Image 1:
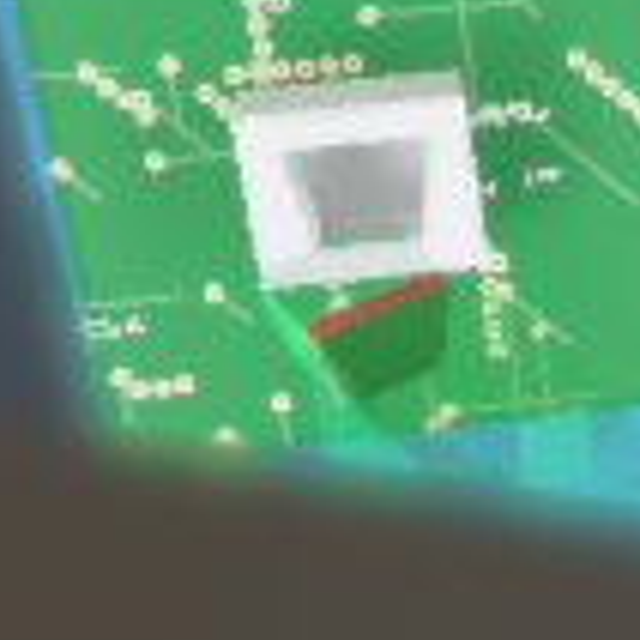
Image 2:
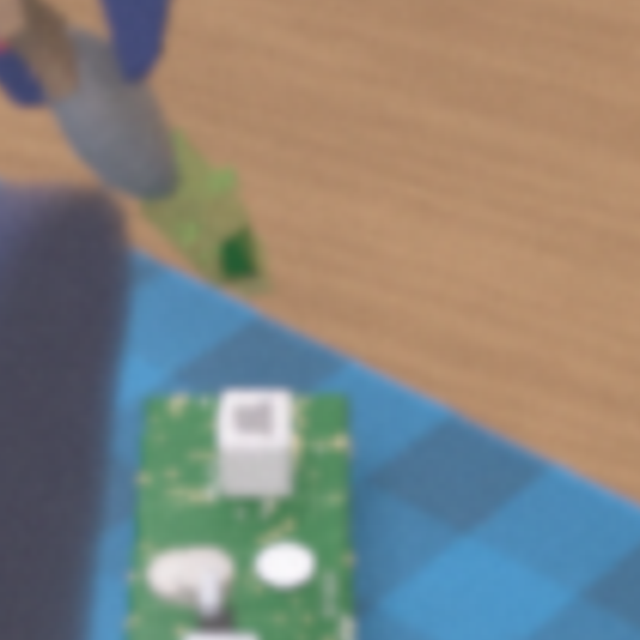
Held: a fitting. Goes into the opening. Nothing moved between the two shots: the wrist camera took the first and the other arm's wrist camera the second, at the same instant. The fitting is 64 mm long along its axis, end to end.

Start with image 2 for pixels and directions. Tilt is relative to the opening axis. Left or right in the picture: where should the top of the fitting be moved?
Right

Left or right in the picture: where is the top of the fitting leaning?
Left

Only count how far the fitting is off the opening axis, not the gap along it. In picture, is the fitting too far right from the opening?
Yes

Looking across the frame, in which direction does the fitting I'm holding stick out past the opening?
To the right.

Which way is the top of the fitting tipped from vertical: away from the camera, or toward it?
toward

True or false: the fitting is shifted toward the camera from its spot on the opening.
False

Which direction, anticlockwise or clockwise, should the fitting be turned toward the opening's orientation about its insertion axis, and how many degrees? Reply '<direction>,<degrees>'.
clockwise,5
